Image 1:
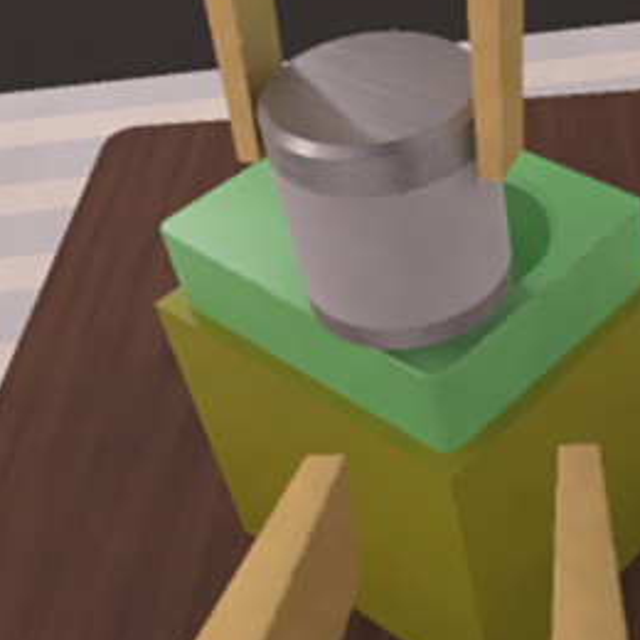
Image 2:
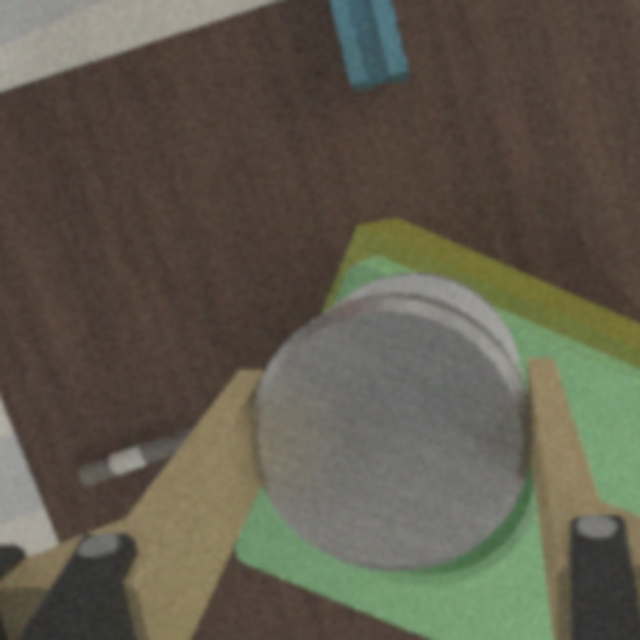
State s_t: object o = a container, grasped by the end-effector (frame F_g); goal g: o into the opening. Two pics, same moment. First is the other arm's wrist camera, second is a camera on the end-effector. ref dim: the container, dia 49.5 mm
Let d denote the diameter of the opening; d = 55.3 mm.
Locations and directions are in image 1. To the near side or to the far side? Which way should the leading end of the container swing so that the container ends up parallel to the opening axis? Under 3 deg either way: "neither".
neither

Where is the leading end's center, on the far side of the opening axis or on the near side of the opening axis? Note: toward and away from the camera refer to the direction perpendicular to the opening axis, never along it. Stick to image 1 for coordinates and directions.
near side

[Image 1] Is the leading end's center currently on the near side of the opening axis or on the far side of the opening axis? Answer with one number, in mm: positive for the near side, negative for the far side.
23.7

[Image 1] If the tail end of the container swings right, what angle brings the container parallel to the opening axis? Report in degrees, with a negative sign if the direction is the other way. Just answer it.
0

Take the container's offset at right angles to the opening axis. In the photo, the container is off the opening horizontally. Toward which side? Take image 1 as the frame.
The left side

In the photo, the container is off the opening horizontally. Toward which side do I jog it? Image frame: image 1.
The right side
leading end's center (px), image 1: (412, 286)
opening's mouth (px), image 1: (444, 231)
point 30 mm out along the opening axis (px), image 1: (427, 131)
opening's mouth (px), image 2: (423, 474)
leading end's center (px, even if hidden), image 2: (416, 374)
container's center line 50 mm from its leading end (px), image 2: (393, 433)
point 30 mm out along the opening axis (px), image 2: (413, 521)
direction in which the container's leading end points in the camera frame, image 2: [0.01, -0.16, 0.99]
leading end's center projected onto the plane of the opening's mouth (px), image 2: (417, 372)
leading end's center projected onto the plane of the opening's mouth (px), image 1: (414, 295)

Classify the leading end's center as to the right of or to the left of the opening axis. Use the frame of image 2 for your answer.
left
